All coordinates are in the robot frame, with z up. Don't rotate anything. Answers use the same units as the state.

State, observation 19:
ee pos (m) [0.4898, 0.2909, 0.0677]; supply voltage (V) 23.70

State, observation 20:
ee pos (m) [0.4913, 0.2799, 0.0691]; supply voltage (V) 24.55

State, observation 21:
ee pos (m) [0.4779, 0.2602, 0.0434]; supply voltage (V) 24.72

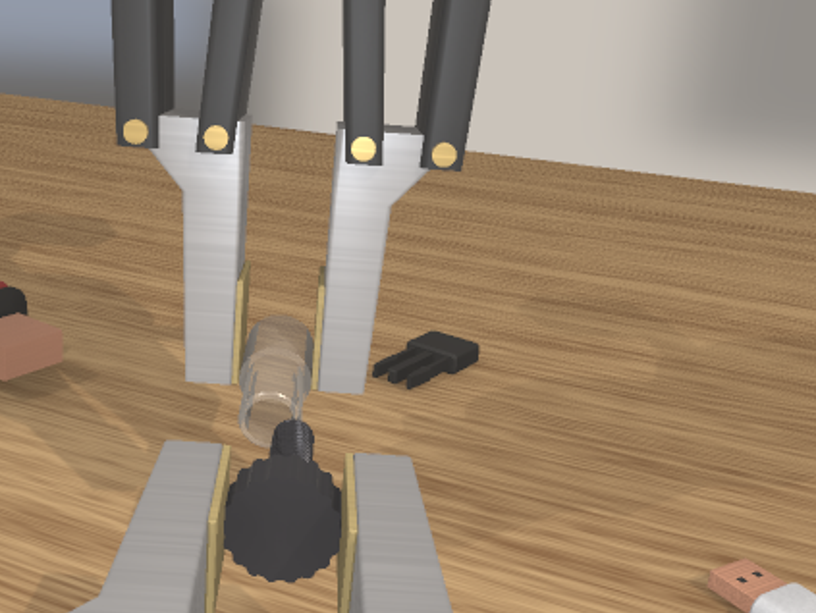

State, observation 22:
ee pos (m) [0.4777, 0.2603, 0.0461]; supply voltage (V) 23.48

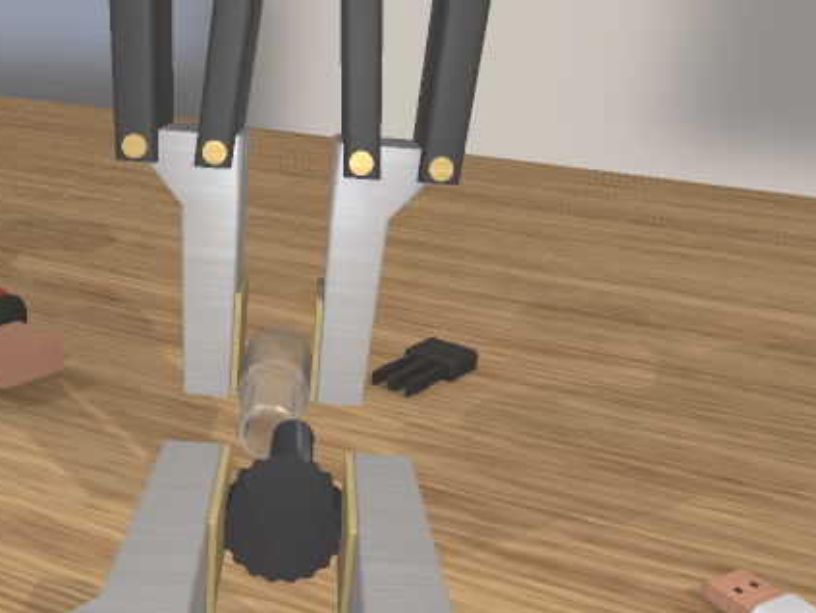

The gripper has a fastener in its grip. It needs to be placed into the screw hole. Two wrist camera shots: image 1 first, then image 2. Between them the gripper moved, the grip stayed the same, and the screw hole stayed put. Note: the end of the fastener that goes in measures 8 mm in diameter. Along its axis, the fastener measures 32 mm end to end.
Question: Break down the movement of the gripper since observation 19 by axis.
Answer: [-0.0121, -0.0306, -0.0216]
